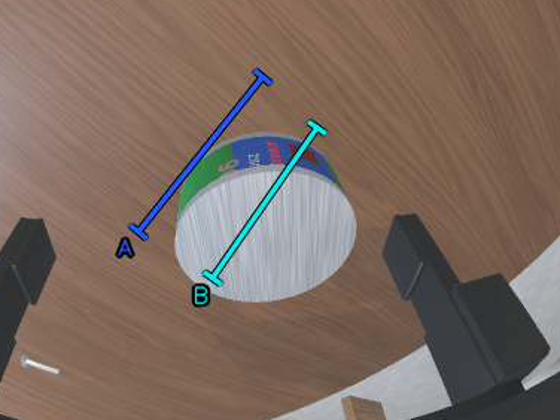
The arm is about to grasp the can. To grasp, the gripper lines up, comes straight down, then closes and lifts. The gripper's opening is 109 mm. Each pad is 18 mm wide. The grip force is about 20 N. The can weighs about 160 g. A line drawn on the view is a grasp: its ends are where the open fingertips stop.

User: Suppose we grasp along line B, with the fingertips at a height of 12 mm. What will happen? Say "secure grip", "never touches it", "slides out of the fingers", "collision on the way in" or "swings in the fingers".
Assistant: secure grip
